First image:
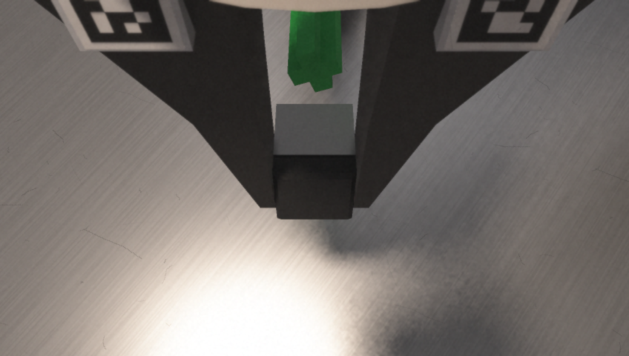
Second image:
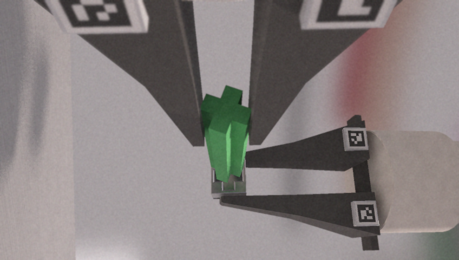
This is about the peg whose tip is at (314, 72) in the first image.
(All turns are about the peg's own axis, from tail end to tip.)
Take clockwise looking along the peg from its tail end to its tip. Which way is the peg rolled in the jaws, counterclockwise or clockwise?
clockwise

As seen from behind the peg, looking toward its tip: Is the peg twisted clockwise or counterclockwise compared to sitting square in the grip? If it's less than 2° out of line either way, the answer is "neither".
clockwise

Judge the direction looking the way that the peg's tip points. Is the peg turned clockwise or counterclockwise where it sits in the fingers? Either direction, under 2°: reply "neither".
clockwise

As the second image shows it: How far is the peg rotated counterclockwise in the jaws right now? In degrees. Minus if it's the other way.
-21

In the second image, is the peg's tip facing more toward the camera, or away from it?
away
